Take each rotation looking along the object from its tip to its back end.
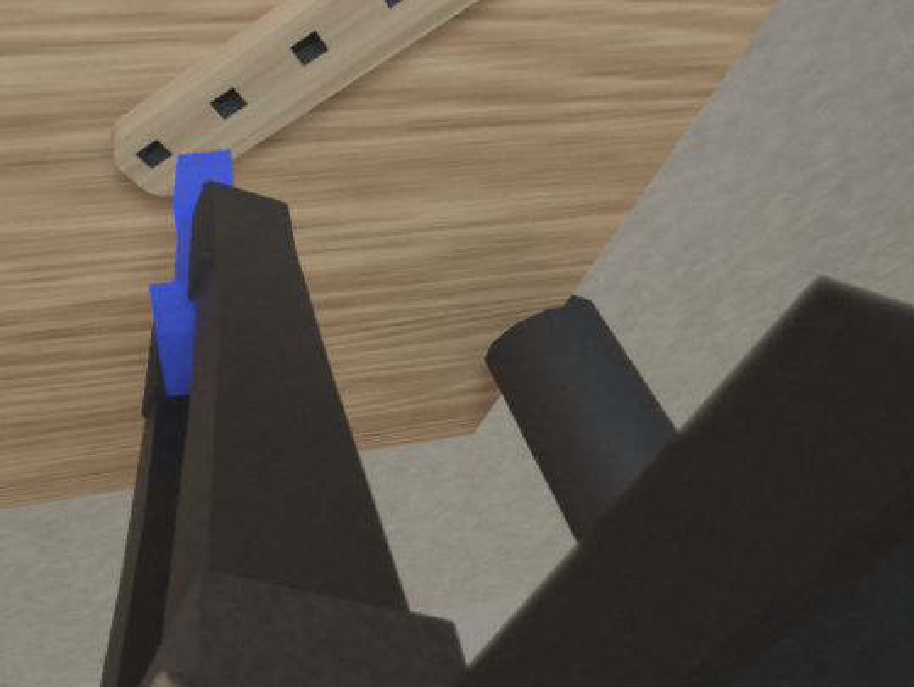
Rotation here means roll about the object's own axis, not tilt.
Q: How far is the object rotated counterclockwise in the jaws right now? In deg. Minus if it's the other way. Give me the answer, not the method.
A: -25
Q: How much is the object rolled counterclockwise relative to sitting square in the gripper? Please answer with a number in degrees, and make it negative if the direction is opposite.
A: -25
